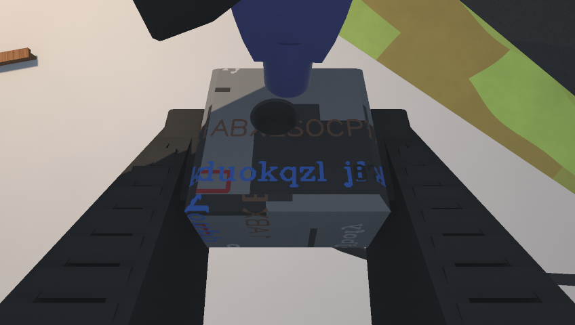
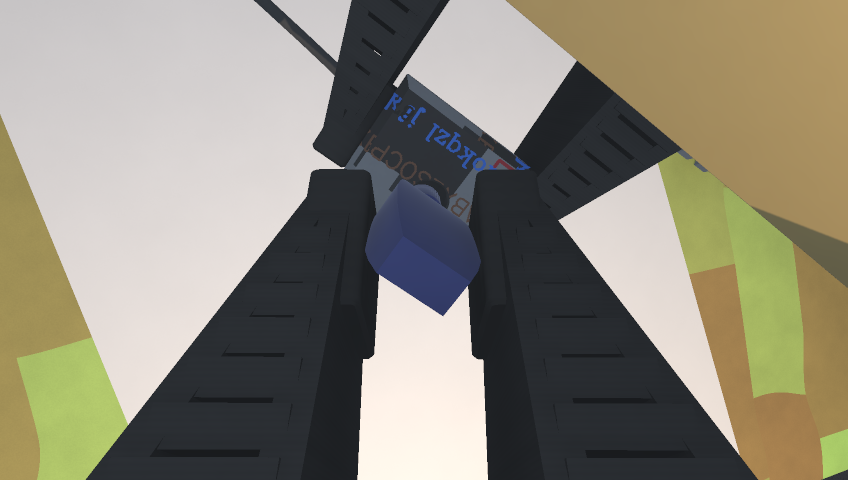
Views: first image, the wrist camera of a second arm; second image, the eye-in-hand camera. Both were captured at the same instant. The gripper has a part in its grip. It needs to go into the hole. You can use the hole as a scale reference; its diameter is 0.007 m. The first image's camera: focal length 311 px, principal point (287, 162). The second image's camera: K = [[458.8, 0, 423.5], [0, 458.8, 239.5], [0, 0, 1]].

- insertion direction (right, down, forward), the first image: [0.00, 0.56, 0.83]
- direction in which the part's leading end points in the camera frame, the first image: [-0.02, 0.52, 0.85]
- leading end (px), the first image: (287, 81)
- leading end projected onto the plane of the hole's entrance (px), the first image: (287, 118)
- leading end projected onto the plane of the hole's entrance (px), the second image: (421, 191)
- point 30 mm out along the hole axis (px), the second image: (431, 264)
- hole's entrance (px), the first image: (275, 116)
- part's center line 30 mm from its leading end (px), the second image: (423, 264)
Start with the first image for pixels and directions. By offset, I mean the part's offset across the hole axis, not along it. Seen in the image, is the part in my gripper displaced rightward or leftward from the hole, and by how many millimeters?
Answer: Rightward, 1.9 mm
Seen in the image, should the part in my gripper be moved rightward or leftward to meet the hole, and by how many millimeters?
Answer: Leftward, 1.9 mm
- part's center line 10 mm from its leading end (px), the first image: (289, 12)
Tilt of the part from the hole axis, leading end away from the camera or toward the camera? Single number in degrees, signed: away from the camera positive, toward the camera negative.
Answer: 2.6
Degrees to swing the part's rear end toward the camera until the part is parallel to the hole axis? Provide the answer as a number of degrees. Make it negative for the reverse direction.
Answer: -2.6
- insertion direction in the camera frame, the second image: [0.00, -0.34, 0.94]
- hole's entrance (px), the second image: (428, 200)
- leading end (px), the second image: (421, 202)
